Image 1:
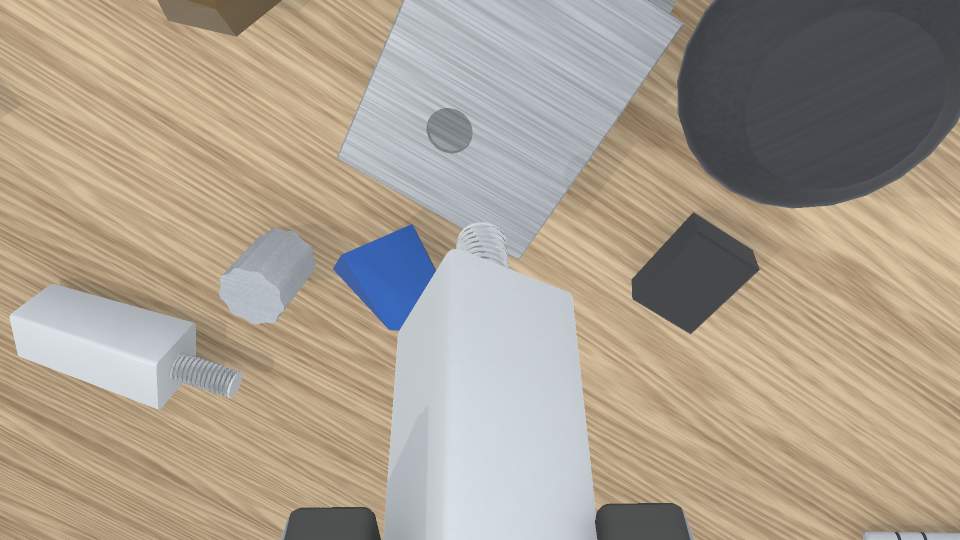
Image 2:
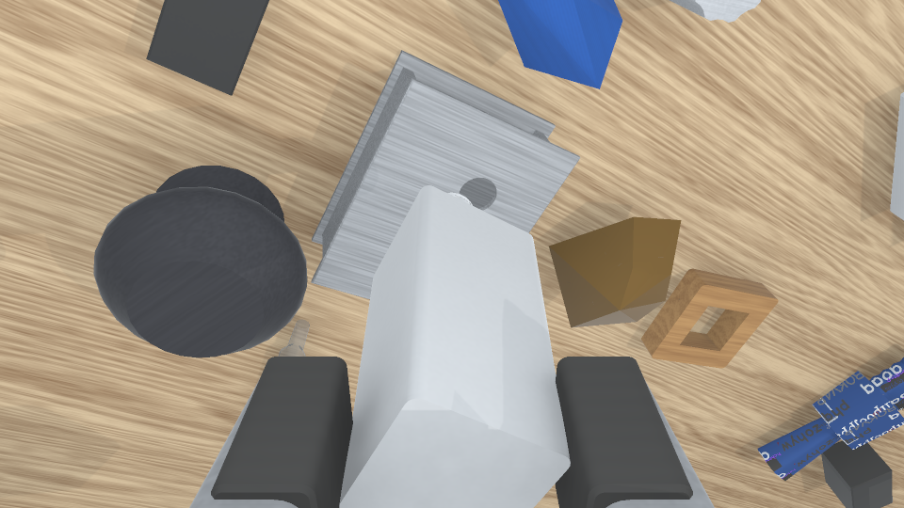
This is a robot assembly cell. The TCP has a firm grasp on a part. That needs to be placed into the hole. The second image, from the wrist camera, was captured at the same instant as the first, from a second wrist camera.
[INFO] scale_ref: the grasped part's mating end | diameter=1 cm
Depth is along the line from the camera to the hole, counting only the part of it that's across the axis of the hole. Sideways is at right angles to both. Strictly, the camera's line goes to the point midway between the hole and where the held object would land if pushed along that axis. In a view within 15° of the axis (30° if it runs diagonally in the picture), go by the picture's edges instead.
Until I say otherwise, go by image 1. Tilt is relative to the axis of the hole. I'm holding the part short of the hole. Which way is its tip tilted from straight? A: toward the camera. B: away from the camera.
A
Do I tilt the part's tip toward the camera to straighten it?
No.
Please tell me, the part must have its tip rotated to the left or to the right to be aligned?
To the right.
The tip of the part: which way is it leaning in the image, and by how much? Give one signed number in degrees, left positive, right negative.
13°
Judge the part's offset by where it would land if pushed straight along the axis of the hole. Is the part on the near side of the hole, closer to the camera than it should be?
No
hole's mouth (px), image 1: x=449, y=131
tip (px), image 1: x=482, y=241
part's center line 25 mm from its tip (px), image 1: x=483, y=333
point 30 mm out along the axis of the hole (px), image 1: x=413, y=188
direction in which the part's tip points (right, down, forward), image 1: [-0.01, -0.65, 0.76]
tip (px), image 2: x=451, y=212
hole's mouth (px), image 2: x=477, y=195
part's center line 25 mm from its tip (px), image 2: x=451, y=270
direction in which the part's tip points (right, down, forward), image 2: [0.00, -0.48, 0.88]
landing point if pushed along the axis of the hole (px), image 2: x=432, y=157
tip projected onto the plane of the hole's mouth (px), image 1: x=502, y=184
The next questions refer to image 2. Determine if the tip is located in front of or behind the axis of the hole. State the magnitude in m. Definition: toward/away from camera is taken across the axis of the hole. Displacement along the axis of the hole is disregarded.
in front, 0.015 m
